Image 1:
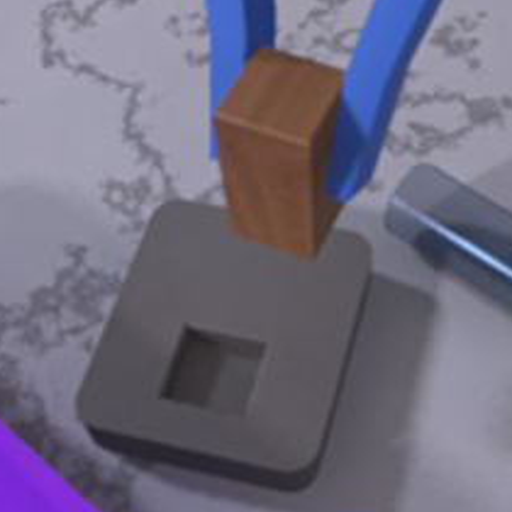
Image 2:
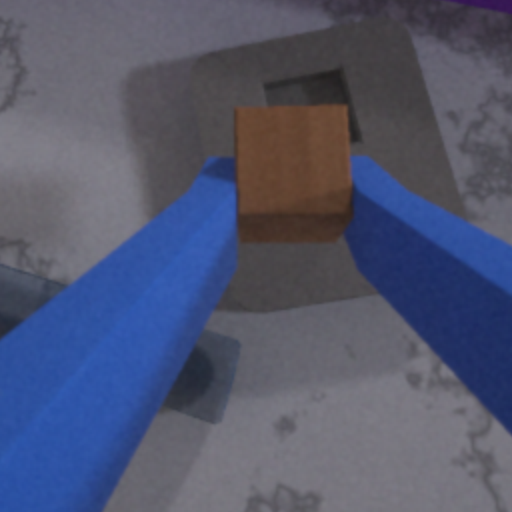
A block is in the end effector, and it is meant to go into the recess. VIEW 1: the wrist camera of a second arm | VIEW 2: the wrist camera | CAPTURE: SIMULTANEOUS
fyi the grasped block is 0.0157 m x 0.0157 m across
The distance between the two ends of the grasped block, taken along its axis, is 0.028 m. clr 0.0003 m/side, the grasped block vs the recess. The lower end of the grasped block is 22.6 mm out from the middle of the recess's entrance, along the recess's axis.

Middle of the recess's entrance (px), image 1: [215, 368]
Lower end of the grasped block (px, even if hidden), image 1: [291, 215]
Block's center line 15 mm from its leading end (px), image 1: [287, 153]
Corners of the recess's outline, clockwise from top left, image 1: [187, 324], [268, 341], [244, 414], [161, 395]
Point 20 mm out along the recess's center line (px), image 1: [202, 309]
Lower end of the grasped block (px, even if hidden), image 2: [285, 197]
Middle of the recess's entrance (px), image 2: [309, 111]
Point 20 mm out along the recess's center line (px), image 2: [315, 79]
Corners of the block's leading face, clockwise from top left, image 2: [241, 155], [327, 154], [332, 240], [243, 240]
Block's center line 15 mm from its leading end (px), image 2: [288, 178]
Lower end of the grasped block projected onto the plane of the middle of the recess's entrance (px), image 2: [282, 217]
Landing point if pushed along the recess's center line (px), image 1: [295, 290]
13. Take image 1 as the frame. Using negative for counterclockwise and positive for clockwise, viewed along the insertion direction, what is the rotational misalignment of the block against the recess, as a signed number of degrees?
+10°
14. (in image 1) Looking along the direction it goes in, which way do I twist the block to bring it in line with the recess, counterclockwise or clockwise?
Twist it 10° counterclockwise.
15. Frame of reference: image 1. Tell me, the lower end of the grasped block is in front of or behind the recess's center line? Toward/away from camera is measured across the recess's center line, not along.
Behind
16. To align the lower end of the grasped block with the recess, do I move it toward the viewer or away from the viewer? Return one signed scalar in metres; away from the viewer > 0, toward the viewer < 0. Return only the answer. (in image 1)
-0.015
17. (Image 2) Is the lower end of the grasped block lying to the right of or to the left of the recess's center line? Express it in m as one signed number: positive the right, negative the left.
-0.007
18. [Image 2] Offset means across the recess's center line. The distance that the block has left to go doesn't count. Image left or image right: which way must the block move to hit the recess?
Image right
